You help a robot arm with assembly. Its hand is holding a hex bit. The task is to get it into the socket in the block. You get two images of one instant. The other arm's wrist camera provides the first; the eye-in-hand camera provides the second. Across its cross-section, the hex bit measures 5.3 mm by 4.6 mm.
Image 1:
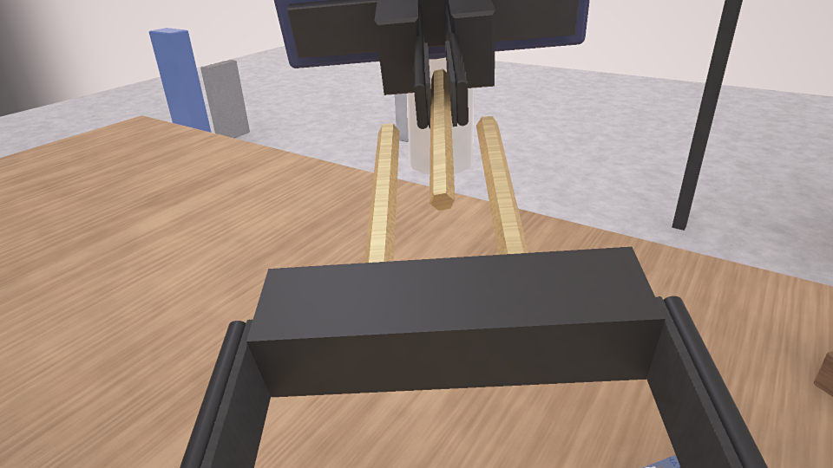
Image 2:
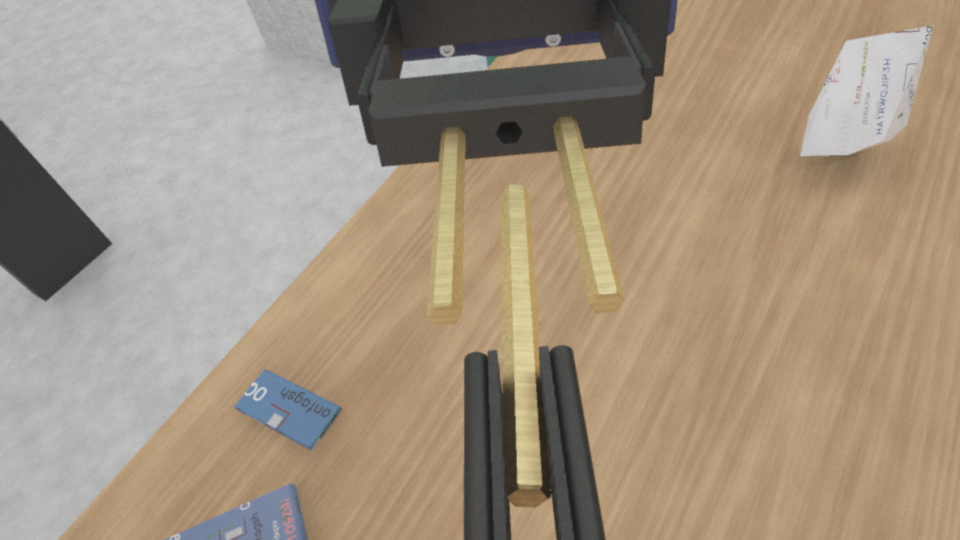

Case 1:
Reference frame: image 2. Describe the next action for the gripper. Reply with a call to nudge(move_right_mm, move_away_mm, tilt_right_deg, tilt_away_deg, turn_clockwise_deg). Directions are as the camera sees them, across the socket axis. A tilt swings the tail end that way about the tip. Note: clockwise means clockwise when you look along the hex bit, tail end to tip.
nudge(0.0, 0.0, 2, 0, -9)
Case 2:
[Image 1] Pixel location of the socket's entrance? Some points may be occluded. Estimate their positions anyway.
(447, 284)
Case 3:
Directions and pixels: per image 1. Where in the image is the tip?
(442, 201)
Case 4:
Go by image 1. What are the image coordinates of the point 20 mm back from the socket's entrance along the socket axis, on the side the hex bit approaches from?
(442, 211)
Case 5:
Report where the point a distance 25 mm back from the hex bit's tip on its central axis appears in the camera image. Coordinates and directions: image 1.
(441, 138)
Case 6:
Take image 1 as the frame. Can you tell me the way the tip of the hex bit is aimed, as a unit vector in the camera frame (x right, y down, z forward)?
[-0.03, 0.64, -0.77]
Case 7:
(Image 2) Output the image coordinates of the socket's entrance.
(509, 132)
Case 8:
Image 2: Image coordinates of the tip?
(514, 194)
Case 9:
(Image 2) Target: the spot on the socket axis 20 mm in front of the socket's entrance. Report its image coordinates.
(513, 184)
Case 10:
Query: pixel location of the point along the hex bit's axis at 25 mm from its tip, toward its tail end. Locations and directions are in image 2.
(518, 287)
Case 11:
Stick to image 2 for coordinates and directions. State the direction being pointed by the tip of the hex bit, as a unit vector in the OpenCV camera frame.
[0.02, -0.65, 0.76]
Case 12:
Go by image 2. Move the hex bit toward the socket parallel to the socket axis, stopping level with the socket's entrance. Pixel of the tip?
(509, 132)
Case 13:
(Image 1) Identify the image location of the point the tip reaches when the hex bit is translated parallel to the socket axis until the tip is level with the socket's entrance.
(447, 284)
